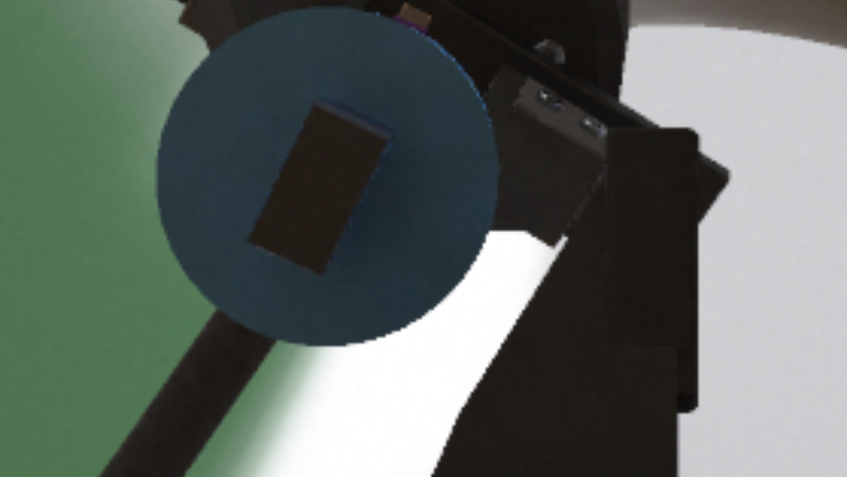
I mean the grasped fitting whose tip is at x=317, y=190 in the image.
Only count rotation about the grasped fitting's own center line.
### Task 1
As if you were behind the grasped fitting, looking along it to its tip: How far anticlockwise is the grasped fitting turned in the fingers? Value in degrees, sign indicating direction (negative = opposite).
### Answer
-5.4
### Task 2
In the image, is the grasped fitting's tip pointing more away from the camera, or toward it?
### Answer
Toward
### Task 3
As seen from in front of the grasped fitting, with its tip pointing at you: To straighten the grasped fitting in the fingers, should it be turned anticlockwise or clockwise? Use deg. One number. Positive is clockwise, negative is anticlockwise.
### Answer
5.4
